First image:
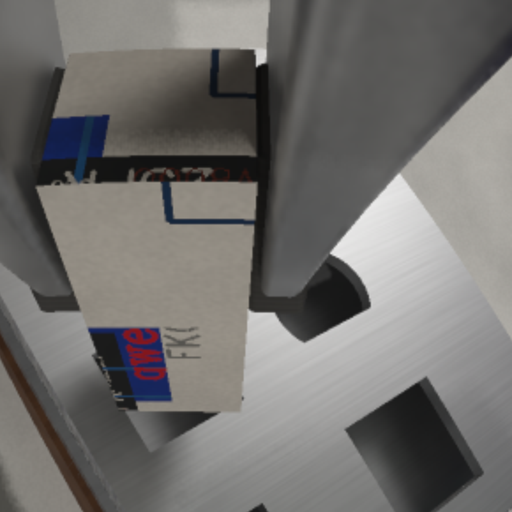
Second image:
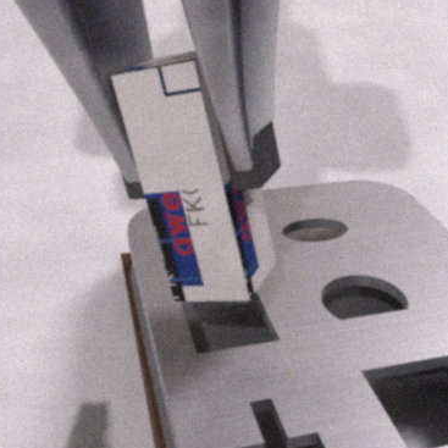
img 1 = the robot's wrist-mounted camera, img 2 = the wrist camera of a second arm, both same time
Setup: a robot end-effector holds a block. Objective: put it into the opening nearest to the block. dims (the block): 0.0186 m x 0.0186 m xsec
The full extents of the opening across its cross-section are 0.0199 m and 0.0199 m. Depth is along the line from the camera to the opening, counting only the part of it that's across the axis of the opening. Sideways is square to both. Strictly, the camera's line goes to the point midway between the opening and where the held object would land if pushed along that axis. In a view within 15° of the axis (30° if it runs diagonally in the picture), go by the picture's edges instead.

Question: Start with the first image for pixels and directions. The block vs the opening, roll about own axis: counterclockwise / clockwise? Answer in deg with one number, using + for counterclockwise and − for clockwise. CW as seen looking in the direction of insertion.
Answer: -35
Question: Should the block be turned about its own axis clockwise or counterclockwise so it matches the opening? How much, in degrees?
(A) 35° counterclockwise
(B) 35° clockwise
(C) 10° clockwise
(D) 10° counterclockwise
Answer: A
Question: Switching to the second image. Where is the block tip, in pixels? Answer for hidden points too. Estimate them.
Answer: (226, 281)
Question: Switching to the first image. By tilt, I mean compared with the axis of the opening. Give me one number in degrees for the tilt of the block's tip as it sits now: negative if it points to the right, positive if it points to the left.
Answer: -16°
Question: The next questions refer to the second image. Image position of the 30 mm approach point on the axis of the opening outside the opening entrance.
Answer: (229, 213)
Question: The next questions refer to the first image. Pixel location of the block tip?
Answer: (182, 356)
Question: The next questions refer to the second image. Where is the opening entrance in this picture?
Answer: (228, 320)
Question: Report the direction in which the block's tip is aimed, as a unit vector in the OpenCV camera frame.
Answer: [0.22, 0.91, 0.35]
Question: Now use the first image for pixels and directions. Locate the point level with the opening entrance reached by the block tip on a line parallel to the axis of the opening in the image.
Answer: (167, 381)
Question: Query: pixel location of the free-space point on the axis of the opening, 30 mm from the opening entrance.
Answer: (213, 304)
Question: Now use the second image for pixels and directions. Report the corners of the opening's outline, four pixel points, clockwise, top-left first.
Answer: (180, 302), (256, 291), (280, 340), (196, 354)
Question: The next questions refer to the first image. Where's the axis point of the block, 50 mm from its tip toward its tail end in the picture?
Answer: (154, 119)
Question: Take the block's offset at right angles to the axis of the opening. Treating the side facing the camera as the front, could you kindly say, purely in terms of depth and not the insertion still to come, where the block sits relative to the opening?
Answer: In front of it
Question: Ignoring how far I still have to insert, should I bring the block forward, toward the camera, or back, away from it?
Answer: I should bring it back.
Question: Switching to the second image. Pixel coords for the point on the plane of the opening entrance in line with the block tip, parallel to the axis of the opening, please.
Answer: (226, 322)
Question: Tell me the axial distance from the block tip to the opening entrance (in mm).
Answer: 12.1 mm
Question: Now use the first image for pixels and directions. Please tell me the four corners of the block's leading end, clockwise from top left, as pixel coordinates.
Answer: (128, 305), (241, 306), (240, 412), (118, 410)
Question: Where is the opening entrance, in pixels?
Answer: (169, 376)
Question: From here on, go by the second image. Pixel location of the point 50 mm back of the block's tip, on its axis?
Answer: (173, 66)
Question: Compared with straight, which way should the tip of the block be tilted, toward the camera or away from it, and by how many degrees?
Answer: Away from the camera, 10°
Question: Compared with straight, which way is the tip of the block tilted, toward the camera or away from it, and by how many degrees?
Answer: Toward the camera, 10°
